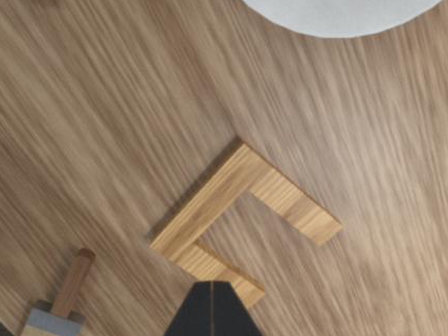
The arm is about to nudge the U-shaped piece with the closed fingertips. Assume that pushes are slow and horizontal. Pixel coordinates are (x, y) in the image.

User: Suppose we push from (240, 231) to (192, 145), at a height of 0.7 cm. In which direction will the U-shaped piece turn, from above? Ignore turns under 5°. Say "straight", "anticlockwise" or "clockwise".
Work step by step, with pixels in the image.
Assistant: In the image, it goes mostly up.
The center of mass is at (236, 226).
The push's line passes through the center of mass.
Pushing up, through the center of mass, slides it with almost no turn.
Answer: straight
